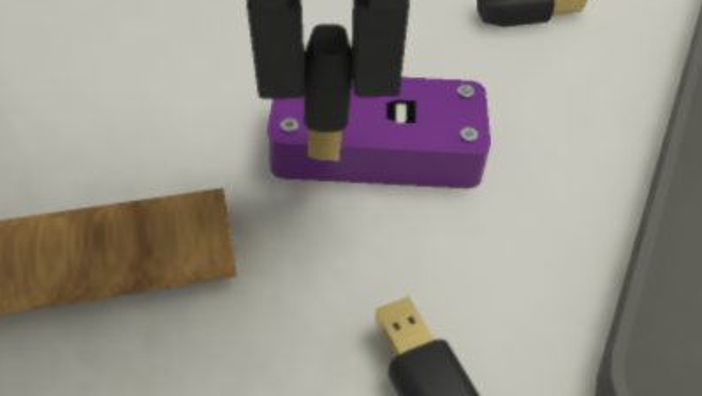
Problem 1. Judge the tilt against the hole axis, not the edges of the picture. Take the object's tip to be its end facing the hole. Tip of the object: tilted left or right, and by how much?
Left by 2.6°
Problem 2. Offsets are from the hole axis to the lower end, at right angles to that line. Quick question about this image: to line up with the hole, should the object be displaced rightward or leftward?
It should be displaced rightward.
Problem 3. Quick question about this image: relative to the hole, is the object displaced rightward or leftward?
It's displaced leftward.
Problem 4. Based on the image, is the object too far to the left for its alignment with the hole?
Yes
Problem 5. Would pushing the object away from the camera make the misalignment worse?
No
